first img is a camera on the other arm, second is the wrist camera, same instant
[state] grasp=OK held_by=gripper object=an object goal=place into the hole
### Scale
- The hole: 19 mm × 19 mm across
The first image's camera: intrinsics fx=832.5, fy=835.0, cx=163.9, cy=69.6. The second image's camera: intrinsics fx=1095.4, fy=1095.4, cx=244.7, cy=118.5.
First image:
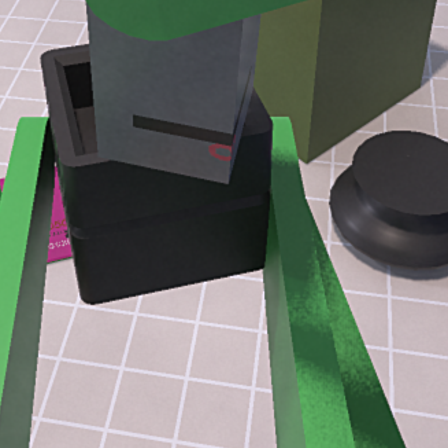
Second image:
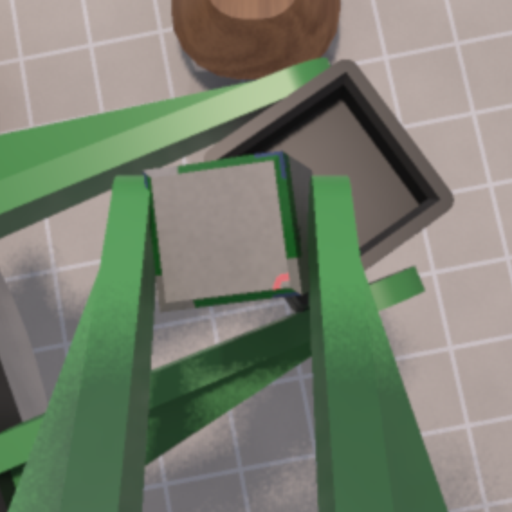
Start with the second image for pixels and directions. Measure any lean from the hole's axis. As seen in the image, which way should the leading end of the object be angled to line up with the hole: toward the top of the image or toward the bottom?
bottom
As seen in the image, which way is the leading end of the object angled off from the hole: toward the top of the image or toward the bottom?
top
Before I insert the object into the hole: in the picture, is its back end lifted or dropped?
Dropped
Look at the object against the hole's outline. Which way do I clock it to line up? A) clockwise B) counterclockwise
B
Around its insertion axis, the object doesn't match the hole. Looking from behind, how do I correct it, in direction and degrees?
Counter-clockwise by 28°
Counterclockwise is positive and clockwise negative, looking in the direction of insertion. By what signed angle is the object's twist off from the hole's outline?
-28°
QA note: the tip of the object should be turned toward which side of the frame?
Left
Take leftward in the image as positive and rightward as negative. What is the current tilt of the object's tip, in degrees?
-9°
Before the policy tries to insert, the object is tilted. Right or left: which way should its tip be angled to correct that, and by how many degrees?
Left, 9 degrees
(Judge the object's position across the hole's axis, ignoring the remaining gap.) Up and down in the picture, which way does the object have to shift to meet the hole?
Up
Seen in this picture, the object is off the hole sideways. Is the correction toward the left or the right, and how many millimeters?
Toward the right, 8.3 mm
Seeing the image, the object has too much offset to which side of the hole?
The left
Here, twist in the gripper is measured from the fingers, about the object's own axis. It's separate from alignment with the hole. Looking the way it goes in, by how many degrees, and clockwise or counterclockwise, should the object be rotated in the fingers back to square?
It should be rotated 8° clockwise back to square.
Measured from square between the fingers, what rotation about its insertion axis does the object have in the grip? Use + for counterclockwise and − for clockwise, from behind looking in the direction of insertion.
8°
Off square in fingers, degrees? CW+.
-8°
